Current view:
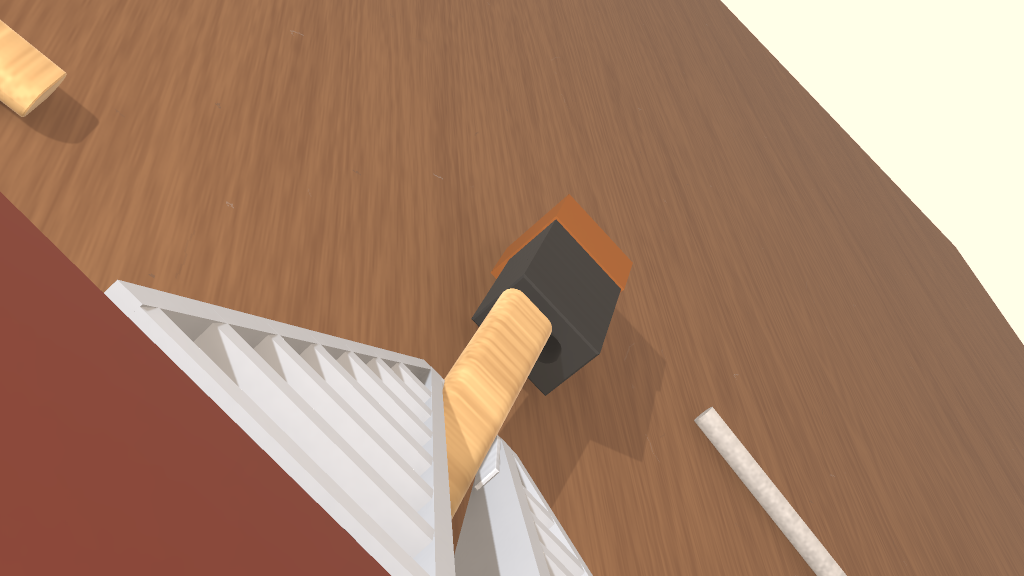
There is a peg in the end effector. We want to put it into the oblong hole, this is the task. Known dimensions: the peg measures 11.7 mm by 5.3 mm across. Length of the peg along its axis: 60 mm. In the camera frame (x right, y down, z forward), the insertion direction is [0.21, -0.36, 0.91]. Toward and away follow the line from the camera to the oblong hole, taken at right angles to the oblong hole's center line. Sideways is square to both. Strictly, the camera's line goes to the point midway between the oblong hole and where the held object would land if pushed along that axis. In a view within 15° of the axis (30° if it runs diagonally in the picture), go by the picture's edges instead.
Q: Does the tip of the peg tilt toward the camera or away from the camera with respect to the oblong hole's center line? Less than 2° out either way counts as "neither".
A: Toward
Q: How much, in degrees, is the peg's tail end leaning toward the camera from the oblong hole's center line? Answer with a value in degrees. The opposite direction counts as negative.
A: -5
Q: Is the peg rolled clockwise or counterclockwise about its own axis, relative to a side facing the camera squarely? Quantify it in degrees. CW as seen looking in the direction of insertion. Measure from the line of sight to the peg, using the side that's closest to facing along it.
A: 18° clockwise
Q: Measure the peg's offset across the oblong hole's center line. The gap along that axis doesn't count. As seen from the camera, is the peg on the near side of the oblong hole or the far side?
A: near
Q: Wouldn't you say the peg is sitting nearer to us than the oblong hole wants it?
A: Yes
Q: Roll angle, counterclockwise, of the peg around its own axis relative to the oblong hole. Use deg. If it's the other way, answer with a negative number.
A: 0
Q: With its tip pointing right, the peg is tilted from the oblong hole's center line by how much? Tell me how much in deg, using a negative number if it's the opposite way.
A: 2
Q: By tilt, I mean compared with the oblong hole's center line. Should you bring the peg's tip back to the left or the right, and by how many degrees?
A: The left, 2°
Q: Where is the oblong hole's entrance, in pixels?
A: (534, 337)
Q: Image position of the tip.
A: (526, 313)
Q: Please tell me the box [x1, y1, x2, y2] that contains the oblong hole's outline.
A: [507, 310, 561, 363]
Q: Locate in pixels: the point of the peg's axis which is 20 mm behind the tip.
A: (494, 366)
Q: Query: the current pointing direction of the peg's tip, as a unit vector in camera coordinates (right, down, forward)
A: [0.27, -0.41, 0.87]
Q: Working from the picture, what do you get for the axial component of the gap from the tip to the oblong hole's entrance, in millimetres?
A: 2.6
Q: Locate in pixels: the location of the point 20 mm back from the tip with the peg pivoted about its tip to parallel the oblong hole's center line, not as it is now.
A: (501, 360)
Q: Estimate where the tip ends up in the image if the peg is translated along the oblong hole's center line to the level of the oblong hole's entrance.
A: (529, 308)
